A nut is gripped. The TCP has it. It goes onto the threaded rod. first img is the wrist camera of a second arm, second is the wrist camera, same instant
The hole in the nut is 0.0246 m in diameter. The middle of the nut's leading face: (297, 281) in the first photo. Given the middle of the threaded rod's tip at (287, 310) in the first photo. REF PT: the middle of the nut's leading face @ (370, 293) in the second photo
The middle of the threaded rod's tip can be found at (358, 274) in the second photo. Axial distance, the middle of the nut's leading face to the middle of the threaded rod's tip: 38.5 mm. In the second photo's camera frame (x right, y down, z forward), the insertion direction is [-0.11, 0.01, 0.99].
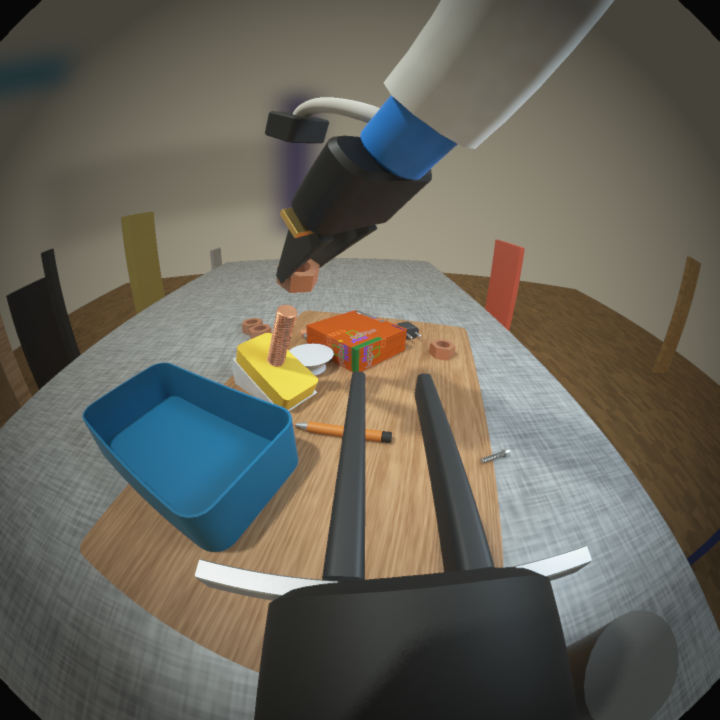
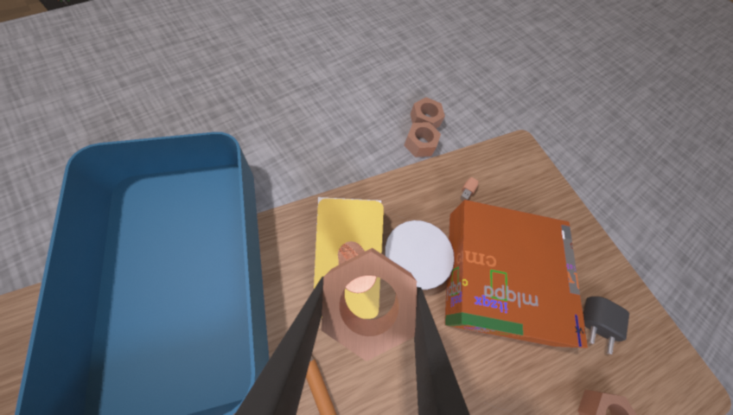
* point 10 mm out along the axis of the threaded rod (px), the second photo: (360, 278)
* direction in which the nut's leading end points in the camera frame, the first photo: [-0.22, 0.64, 0.74]

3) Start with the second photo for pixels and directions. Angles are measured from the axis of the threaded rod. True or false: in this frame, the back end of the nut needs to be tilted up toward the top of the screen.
False

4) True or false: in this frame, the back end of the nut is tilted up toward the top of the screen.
True
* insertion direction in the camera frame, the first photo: [-0.35, 0.68, 0.65]
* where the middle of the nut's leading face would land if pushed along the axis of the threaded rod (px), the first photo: (289, 310)
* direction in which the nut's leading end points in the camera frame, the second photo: [0.04, 0.06, 1.00]
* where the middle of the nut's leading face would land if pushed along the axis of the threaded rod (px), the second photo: (362, 275)
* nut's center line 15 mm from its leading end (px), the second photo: (369, 302)

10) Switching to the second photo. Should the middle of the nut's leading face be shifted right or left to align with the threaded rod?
left
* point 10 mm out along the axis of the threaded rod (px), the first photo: (289, 303)
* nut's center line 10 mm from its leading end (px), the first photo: (297, 273)

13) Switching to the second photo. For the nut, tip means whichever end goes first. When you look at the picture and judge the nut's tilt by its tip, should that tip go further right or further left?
The tip should go further left.

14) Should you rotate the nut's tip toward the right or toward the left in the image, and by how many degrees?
Toward the left, 8.5°
